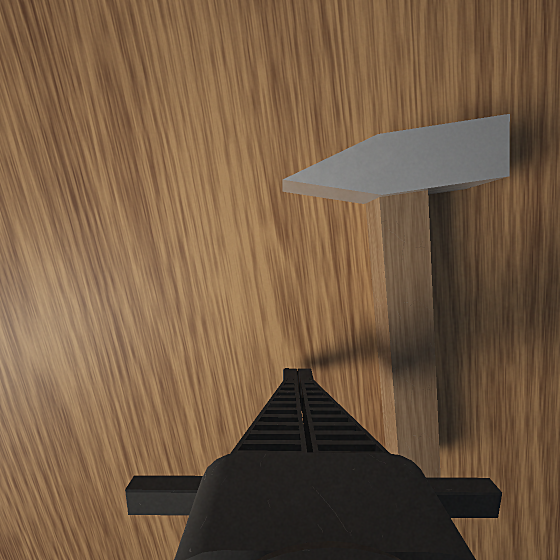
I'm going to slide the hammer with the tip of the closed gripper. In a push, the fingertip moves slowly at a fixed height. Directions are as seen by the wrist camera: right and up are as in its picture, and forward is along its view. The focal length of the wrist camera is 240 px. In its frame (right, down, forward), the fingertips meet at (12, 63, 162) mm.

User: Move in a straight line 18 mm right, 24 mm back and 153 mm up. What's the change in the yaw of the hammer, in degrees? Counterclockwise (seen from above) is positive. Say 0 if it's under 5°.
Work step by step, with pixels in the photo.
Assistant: The push goes from (297, 373) to (332, 124).
In the photo, it goes mostly up.
The center of mass is at (402, 188). Projected to the push's height, it's at (397, 190).
The push's line passes left of the center of mass.
Pushing up, left of the center of mass, turns it clockwise.
Answer: -39
